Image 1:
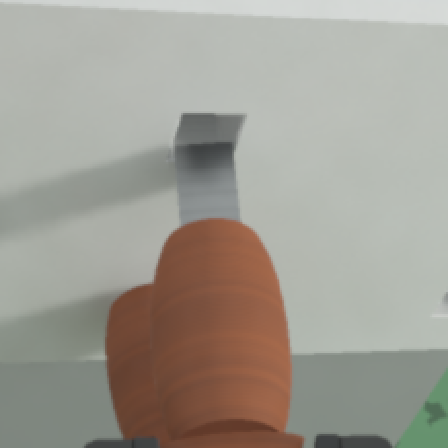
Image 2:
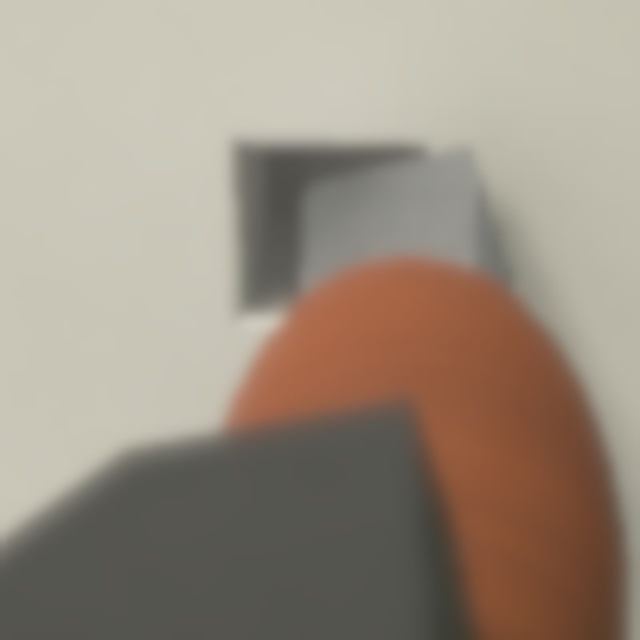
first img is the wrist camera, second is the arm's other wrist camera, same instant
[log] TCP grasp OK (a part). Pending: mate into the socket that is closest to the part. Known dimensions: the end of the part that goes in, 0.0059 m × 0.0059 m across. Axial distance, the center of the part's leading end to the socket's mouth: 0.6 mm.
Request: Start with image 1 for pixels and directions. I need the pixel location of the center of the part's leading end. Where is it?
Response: (204,161)
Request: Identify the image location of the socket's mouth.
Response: (206,138)
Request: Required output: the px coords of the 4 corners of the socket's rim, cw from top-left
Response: (182,114), (244,116), (228,160), (168,160)
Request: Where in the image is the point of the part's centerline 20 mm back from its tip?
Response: (218,324)
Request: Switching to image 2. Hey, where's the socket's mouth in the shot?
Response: (334,235)
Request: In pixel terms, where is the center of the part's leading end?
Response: (412,234)
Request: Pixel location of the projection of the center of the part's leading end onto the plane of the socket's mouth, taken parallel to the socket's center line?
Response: (413,228)
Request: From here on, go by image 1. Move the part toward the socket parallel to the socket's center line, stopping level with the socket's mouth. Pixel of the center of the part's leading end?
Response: (202,157)
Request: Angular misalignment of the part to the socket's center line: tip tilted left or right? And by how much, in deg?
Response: 8 degrees right
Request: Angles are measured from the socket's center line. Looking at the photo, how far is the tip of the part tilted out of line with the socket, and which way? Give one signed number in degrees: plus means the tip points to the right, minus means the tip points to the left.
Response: 8°
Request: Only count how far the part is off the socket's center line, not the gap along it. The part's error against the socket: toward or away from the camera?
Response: Away
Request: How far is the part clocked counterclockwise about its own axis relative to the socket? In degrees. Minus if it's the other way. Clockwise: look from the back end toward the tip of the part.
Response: 16
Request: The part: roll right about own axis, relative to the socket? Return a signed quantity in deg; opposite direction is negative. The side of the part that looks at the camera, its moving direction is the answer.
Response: -16
